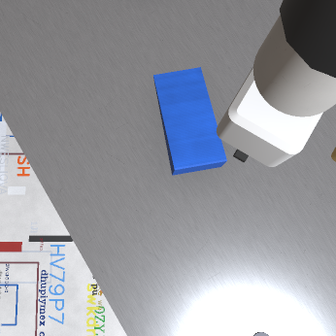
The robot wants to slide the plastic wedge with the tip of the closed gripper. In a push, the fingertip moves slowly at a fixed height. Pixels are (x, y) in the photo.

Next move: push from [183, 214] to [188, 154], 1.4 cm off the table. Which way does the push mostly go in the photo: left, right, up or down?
up

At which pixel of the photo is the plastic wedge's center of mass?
[190, 131]

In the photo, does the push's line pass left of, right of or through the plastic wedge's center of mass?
Through it

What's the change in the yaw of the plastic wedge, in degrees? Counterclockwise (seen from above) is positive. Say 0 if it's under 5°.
0
